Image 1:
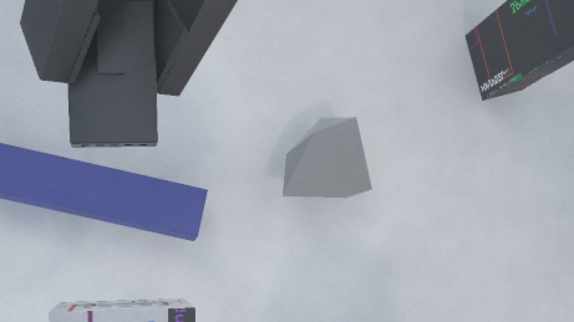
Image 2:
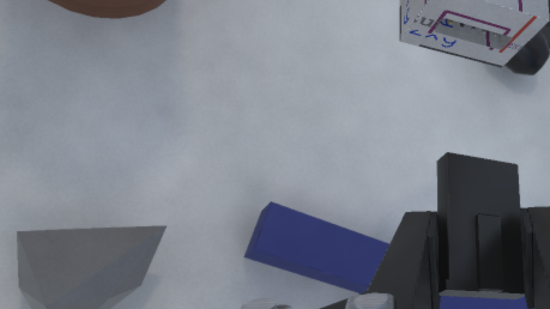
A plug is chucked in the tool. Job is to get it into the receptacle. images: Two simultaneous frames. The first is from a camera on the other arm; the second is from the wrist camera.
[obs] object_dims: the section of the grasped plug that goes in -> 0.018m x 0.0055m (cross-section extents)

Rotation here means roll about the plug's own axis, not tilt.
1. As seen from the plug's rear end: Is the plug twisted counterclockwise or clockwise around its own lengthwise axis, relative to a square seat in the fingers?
Clockwise

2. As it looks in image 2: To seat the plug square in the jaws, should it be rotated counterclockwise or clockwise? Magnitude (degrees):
28° counterclockwise

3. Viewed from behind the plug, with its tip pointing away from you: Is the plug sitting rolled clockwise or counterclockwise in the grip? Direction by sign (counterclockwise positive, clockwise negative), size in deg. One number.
-28

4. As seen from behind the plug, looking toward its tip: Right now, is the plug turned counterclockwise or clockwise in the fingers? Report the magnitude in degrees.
28° clockwise
